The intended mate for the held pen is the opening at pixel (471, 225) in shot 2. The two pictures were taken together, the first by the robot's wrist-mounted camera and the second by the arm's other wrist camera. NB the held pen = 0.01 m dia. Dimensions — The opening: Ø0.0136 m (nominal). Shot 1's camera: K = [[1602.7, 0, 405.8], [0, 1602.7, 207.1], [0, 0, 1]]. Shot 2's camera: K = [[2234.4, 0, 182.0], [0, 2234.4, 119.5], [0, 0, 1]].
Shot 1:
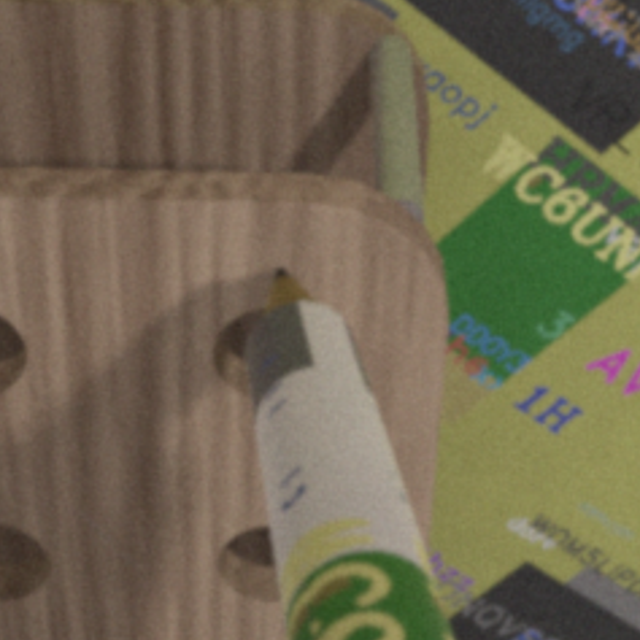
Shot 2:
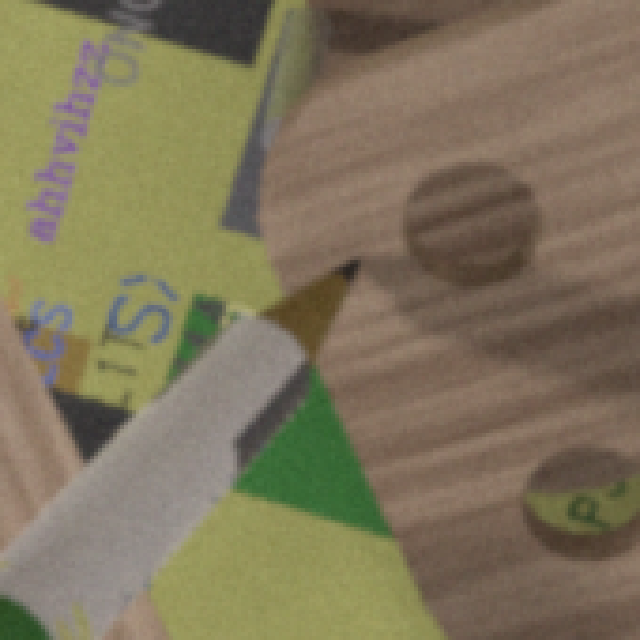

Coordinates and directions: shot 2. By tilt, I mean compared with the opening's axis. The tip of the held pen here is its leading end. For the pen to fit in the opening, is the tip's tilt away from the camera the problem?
No

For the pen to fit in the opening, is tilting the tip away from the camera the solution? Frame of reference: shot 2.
Yes

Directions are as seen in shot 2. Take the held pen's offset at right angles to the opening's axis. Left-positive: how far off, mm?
11 mm

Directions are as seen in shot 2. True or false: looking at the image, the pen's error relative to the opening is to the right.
False

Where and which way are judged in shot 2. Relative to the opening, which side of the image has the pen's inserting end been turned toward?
Right

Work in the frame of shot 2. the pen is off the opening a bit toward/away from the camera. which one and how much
away, 4 mm

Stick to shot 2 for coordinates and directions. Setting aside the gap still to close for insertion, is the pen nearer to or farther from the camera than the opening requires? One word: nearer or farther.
farther
